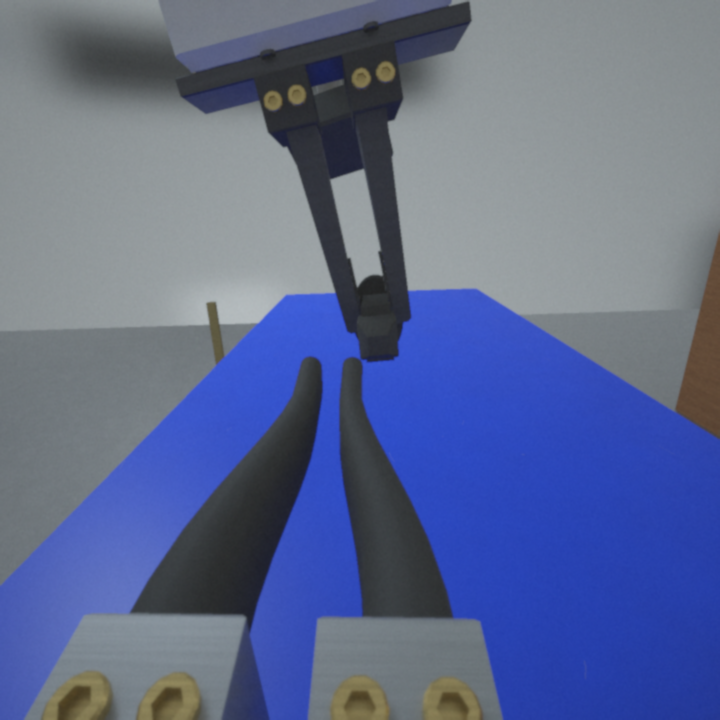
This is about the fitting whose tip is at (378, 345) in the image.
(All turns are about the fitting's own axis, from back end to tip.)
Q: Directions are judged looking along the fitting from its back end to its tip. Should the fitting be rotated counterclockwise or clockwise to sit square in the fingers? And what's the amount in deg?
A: Clockwise, 7°
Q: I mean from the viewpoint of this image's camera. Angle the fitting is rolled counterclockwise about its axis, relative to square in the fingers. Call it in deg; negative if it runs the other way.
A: -7
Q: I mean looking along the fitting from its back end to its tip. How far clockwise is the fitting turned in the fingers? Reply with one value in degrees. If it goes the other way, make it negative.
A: -7
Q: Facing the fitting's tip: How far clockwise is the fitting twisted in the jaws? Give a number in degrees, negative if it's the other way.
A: +7
